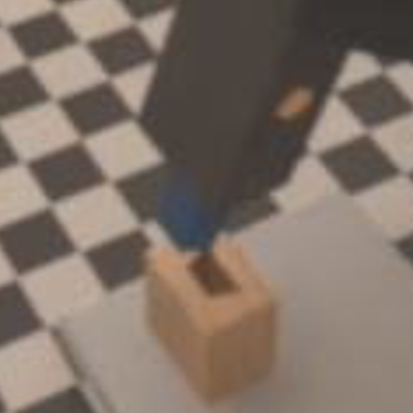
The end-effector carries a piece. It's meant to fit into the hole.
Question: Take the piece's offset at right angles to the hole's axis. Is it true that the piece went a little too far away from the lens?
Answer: No

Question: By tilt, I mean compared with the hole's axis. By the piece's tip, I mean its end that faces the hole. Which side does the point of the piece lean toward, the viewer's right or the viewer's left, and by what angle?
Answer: The viewer's left, 14.6°

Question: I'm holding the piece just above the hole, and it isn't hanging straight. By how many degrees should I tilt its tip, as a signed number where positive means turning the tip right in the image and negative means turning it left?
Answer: 14.6°

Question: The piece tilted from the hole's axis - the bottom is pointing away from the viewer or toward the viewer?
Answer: away

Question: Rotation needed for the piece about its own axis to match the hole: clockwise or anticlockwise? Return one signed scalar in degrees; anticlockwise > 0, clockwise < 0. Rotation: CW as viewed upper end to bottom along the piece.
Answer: -5.7
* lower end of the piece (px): [178, 232]
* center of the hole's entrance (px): [210, 274]
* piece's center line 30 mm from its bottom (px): [270, 10]
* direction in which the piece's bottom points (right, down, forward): [-0.23, 0.71, 0.67]
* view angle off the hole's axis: 38.6°
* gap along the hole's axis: 11.0 mm
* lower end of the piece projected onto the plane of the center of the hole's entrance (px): [179, 303]
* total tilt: 14.7°
